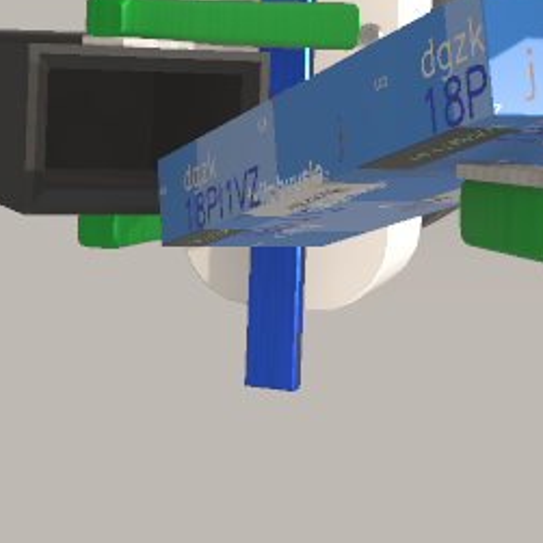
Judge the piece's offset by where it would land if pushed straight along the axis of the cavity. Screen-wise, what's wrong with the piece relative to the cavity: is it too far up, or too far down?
It's too far down on the screen.
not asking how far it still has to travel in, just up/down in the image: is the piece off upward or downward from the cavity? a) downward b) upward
a
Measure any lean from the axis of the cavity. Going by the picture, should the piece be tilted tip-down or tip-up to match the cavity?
tip-up
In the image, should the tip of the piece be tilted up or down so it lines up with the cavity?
up
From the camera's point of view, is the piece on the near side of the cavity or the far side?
The far side.
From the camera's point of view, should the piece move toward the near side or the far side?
Toward the near side.
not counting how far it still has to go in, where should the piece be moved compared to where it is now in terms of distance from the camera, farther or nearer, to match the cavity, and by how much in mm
nearer, 14 mm
